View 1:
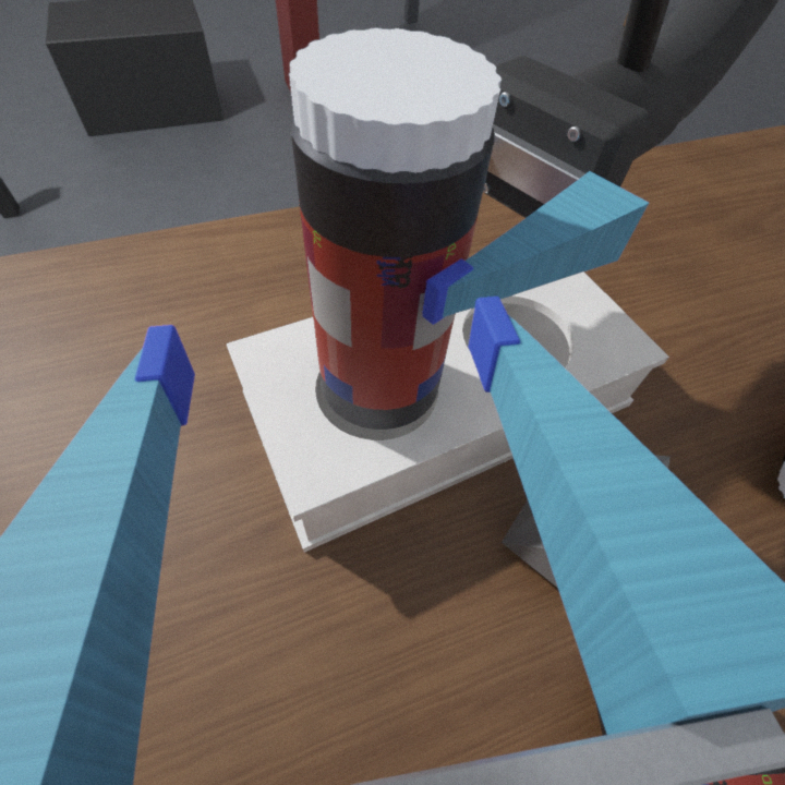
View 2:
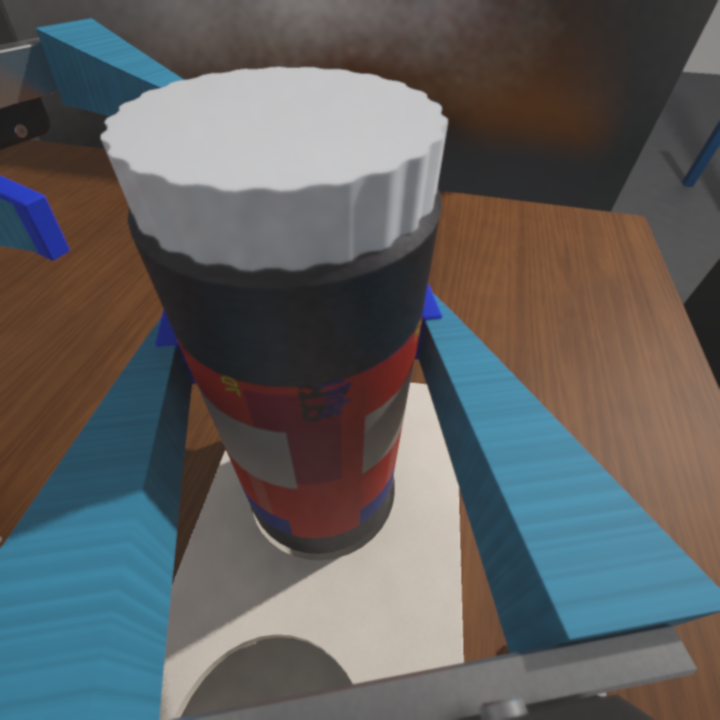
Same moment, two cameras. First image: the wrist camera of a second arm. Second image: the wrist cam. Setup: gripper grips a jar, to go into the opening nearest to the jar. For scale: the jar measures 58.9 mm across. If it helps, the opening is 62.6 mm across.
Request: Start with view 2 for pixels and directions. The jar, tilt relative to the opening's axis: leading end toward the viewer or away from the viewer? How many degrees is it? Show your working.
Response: If it were straight, the jar would be seen about 25° from end-on
It's seen about 25° from end-on
Its top leans 25 - 25 = 0°
Answer: 0°

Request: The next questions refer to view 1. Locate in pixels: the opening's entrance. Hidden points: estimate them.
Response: [377, 386]

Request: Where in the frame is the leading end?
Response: [380, 380]

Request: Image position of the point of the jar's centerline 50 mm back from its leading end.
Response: [383, 310]

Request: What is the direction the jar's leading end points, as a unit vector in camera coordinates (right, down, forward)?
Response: [-0.05, 0.57, 0.82]

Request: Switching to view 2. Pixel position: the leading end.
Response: [321, 481]

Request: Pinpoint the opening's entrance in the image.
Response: [322, 482]

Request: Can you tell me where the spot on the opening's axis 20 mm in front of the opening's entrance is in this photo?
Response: [320, 460]

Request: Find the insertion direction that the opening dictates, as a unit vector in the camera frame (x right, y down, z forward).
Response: [-0.01, 0.67, 0.74]

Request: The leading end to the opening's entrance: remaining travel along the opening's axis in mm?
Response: 4.5 mm

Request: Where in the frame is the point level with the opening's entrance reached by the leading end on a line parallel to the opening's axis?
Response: [321, 485]

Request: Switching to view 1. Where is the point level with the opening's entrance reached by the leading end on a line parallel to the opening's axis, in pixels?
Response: [379, 386]
